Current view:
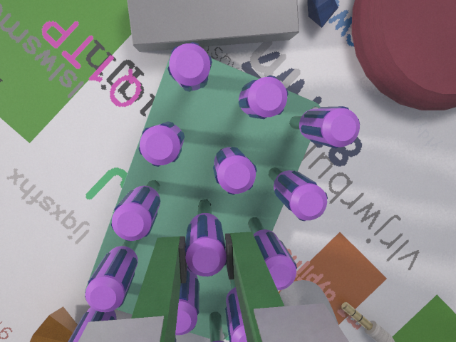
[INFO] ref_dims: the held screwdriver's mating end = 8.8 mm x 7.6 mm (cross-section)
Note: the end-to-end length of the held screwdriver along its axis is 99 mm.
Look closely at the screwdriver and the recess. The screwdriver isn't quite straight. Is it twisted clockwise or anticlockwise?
anticlockwise
